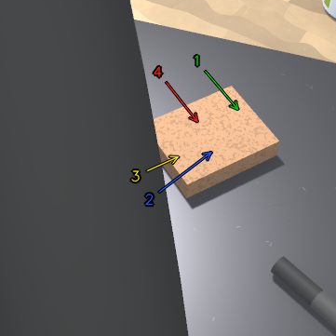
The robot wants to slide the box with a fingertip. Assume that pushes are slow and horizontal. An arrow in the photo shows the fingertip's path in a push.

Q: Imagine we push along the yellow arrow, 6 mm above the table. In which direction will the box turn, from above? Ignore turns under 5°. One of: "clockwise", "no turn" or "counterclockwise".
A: no turn
